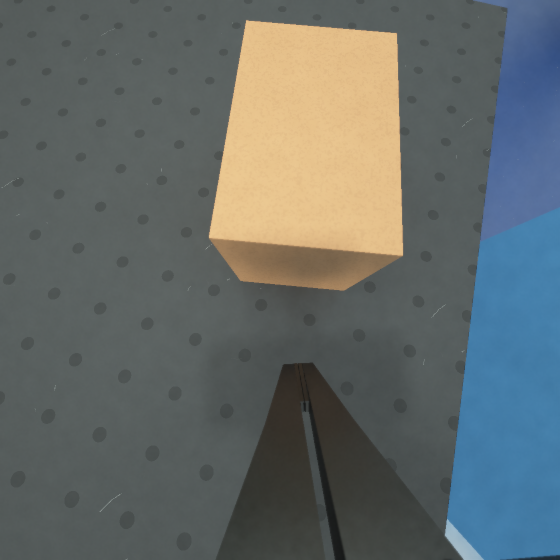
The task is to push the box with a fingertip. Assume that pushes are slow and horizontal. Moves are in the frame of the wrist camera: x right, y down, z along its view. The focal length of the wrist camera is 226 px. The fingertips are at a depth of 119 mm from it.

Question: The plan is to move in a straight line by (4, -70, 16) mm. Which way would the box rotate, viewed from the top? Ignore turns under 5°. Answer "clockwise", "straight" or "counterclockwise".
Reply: straight

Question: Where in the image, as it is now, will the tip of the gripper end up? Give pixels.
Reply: (301, 239)

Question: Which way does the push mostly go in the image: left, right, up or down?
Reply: up

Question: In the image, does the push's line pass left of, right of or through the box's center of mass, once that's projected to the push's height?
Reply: Through it

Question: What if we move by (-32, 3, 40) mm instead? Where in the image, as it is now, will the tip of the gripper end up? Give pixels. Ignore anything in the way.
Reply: (248, 349)

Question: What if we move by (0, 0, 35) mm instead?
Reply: (293, 347)

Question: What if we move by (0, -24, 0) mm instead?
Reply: (297, 322)

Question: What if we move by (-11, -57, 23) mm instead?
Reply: (276, 261)

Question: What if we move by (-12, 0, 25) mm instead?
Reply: (275, 351)

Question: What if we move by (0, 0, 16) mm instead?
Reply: (295, 356)

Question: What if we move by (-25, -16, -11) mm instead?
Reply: (246, 342)

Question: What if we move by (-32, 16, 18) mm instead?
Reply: (243, 381)
